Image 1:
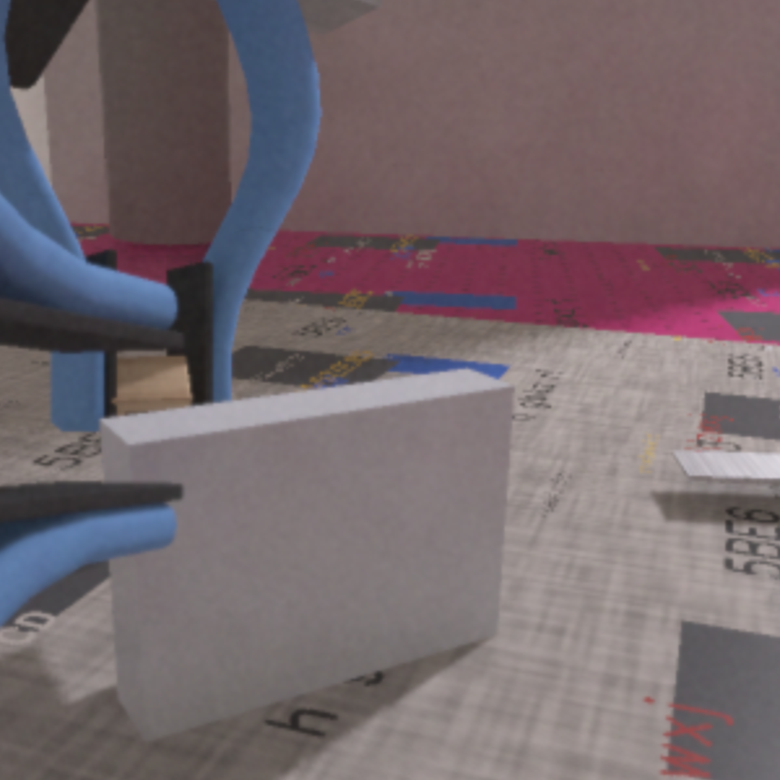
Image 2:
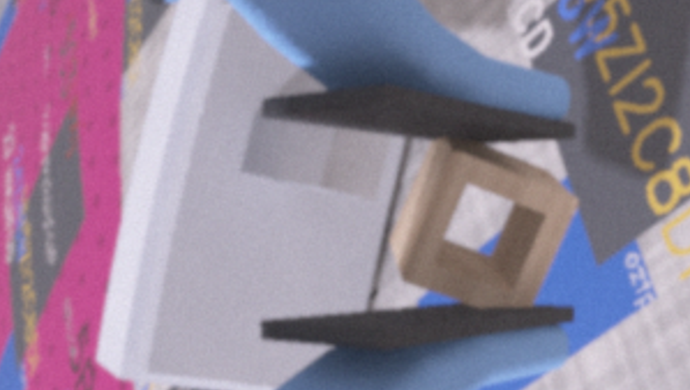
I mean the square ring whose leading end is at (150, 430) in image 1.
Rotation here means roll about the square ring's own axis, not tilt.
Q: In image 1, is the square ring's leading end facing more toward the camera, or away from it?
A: toward

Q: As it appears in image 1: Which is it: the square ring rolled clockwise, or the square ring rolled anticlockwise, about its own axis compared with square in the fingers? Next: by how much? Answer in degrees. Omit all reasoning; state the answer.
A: anticlockwise, 20°
